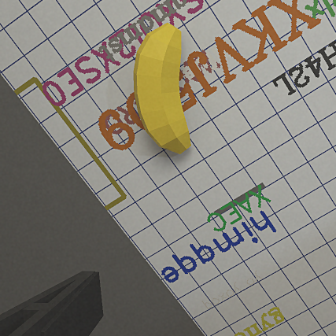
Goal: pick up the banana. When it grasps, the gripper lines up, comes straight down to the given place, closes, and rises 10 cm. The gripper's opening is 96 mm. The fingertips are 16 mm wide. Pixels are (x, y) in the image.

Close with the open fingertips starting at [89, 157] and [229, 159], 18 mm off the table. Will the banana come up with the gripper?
No
